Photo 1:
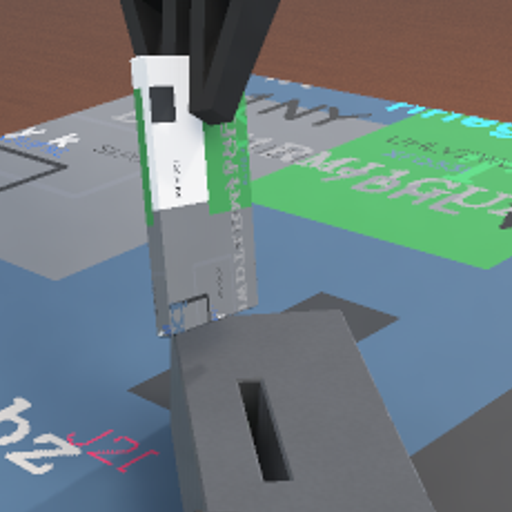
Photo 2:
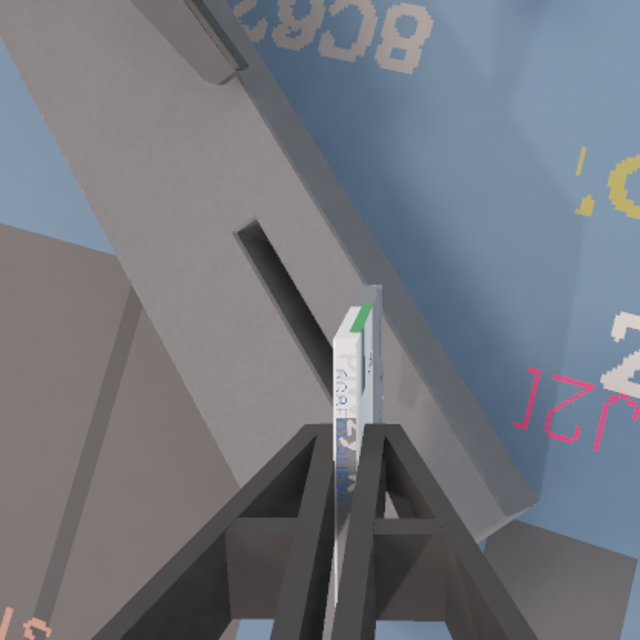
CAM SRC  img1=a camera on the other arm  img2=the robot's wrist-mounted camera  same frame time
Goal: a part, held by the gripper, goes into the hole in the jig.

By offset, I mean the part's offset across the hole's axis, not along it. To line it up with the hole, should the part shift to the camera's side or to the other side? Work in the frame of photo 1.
the camera's side
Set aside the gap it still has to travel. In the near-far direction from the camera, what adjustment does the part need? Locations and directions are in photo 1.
Move it nearer the camera.
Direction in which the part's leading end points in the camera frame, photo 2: [0.05, 0.01, 1.00]
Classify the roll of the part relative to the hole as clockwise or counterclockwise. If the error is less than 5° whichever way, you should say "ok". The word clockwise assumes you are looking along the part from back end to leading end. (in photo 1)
Clockwise
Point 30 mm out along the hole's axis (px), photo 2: (183, 292)
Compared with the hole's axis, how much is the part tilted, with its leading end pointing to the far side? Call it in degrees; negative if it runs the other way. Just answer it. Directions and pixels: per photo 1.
-18
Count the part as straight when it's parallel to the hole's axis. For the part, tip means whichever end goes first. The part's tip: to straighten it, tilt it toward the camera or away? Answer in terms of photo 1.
Away, by 18°.
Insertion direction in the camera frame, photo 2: [0.28, 0.22, 0.93]
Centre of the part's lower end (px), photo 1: (210, 320)
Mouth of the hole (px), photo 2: (294, 310)
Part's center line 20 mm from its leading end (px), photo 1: (198, 161)
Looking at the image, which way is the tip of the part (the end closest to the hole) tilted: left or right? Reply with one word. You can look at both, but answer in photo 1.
right
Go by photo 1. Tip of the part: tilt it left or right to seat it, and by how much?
Left by 7°
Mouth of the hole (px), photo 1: (262, 425)
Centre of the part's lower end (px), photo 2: (373, 393)
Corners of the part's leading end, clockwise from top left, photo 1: (157, 337), (245, 306), (258, 305), (171, 337)
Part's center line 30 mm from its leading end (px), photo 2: (348, 475)
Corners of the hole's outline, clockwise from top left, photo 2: (235, 232), (255, 218), (357, 392), (336, 407)
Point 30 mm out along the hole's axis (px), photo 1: (278, 188)
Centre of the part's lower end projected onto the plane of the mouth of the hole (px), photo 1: (209, 373)
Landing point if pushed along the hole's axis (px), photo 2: (393, 393)
